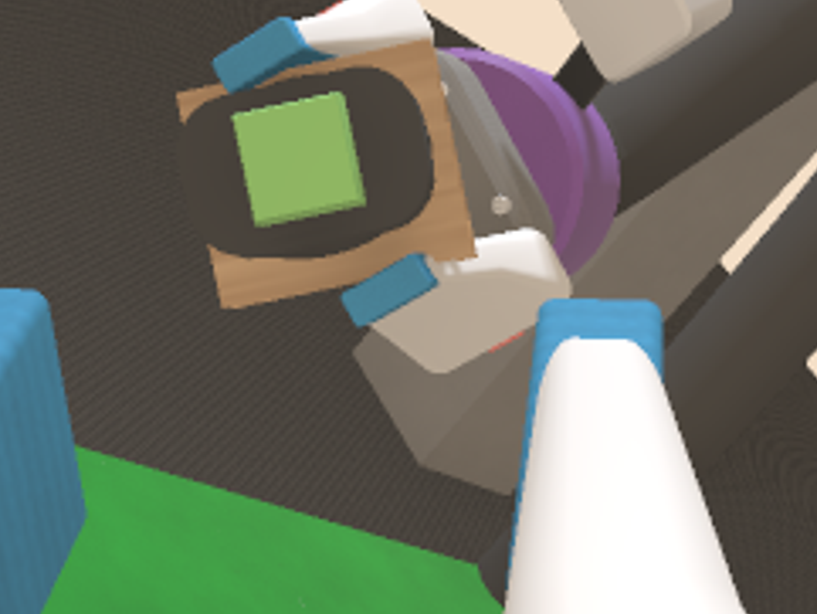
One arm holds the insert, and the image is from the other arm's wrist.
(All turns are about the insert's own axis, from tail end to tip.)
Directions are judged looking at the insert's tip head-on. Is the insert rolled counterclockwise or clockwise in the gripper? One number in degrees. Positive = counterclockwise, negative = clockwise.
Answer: -17

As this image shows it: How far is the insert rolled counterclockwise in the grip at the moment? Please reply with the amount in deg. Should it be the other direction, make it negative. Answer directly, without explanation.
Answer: -17

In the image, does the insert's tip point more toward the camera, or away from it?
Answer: Toward

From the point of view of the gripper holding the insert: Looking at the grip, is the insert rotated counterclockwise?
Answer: Yes
